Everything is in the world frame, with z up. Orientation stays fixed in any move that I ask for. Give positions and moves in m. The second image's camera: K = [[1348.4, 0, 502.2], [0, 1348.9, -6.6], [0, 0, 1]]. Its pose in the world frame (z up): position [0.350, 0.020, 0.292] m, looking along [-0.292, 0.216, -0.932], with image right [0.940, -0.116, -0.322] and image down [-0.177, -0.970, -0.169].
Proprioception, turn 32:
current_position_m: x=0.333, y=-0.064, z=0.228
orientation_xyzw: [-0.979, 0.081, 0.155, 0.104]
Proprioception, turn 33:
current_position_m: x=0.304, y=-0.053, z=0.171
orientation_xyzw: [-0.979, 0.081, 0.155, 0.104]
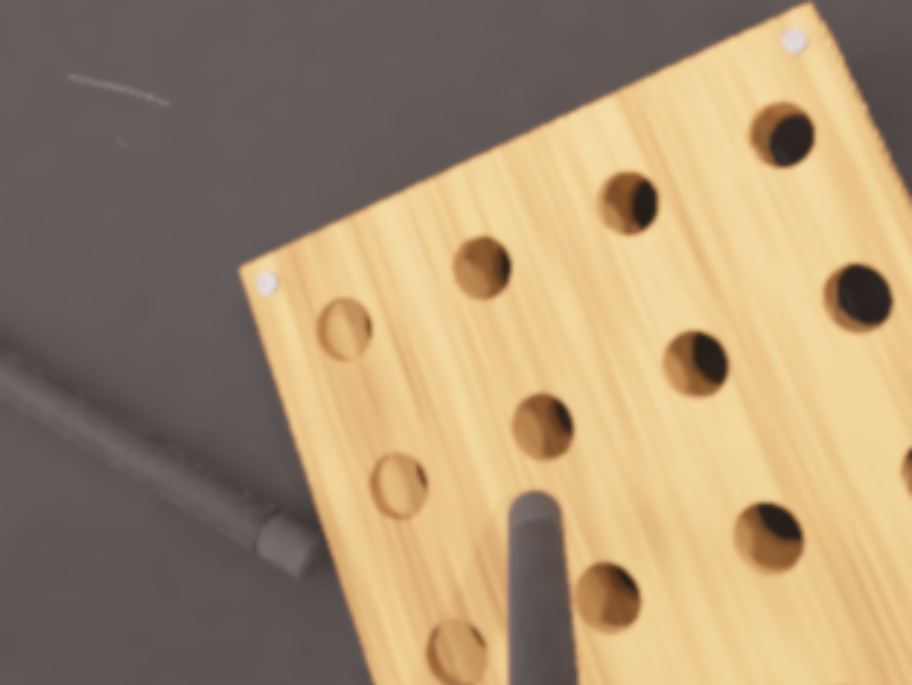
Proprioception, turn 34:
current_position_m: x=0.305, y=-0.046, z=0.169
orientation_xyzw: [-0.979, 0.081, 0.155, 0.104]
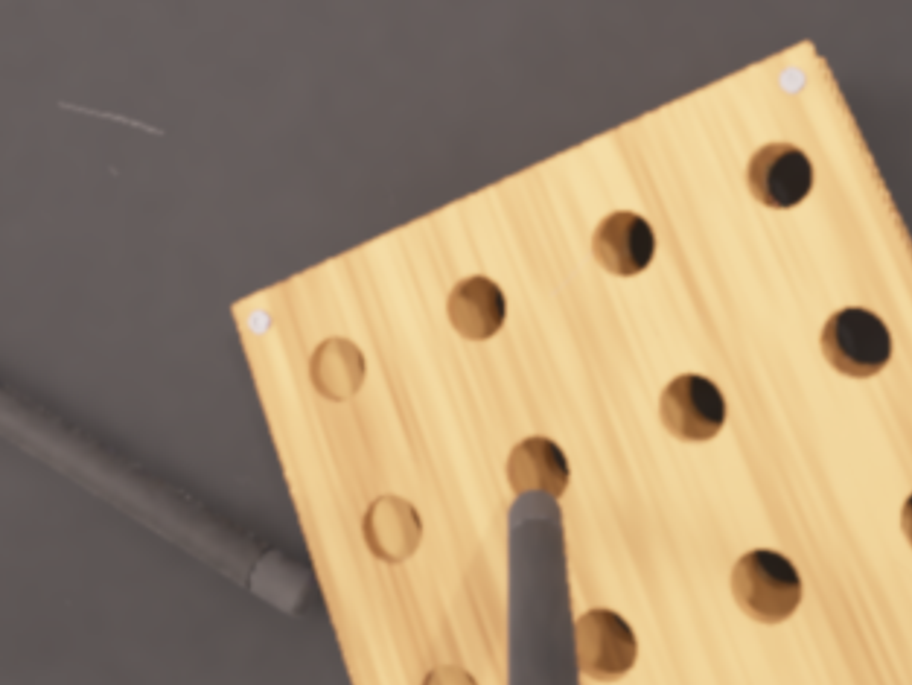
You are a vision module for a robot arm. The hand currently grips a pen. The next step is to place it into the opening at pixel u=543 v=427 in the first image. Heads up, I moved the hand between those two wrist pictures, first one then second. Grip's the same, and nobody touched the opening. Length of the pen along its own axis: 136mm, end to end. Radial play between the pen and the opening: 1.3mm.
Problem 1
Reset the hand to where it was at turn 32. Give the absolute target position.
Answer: x=0.333, y=-0.064, z=0.228
